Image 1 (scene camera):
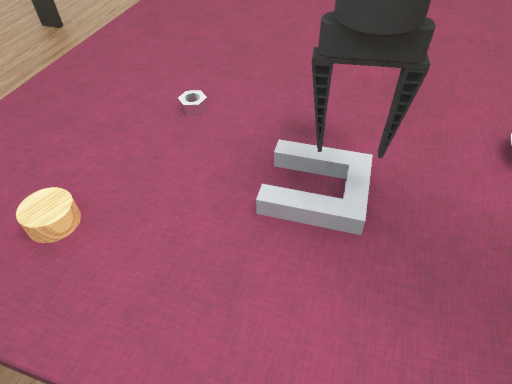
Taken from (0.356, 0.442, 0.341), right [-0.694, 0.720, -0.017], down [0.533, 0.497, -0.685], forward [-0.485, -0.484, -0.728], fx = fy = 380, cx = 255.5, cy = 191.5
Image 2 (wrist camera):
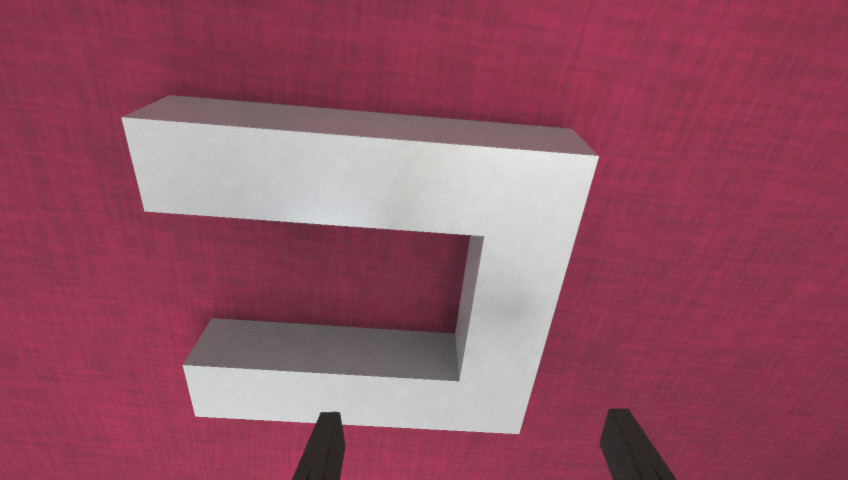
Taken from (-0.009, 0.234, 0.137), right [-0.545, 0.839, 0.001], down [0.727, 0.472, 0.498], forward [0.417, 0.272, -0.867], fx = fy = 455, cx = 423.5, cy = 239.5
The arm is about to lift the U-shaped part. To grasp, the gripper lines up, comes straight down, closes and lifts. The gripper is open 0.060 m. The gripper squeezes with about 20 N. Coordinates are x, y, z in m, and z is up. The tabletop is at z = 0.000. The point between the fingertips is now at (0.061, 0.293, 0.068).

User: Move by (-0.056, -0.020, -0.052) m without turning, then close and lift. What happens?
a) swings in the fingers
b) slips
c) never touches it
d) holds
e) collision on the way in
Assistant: e

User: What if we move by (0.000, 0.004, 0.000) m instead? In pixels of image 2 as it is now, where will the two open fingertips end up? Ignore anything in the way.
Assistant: (356, 434) and (614, 431)

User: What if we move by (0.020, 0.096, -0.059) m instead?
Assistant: (545, 417) and (689, 416)

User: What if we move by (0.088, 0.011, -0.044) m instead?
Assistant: (281, 467) and (430, 465)

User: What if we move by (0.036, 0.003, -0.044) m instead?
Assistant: (321, 381) and (493, 378)

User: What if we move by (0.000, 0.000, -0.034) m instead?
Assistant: (360, 331) and (564, 328)

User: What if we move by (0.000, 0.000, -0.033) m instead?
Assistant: (360, 333) and (565, 331)

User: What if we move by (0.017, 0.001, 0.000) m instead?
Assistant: (312, 468) and (555, 466)
